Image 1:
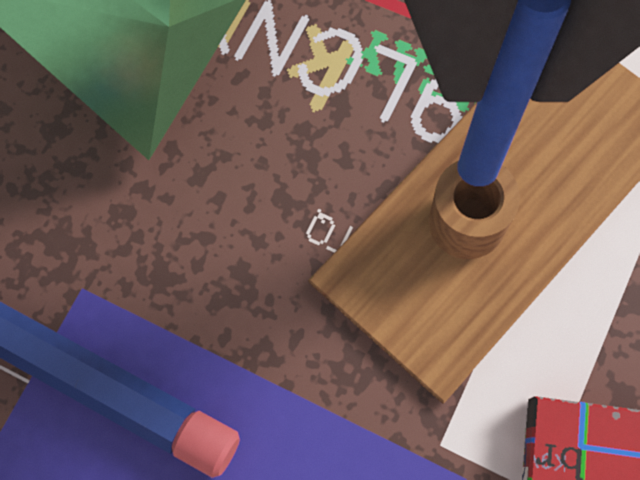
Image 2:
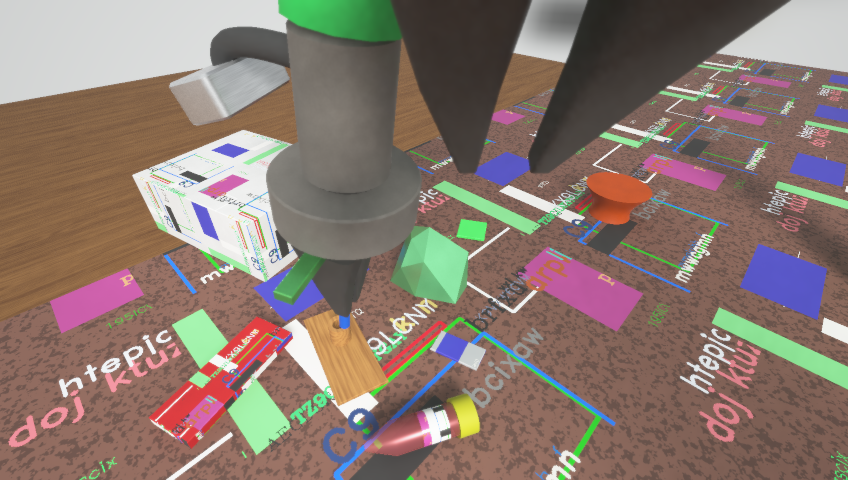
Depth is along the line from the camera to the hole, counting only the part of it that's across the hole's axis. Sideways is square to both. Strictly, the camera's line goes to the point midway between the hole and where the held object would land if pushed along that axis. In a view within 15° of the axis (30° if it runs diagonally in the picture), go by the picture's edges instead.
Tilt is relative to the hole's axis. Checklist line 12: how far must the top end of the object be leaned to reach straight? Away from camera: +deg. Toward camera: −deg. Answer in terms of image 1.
-8°
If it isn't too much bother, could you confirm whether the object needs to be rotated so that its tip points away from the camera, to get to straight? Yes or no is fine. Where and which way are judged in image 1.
Yes
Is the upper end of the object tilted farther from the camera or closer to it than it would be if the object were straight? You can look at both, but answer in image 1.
farther
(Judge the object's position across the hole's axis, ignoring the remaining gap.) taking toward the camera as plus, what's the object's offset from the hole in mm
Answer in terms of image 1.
-5 mm
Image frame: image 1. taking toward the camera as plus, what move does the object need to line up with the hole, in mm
+5 mm
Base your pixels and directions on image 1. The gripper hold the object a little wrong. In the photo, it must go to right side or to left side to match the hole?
Right side
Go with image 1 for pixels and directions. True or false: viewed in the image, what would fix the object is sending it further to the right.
True
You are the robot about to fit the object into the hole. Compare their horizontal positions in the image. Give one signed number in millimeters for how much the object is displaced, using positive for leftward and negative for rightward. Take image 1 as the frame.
+2 mm
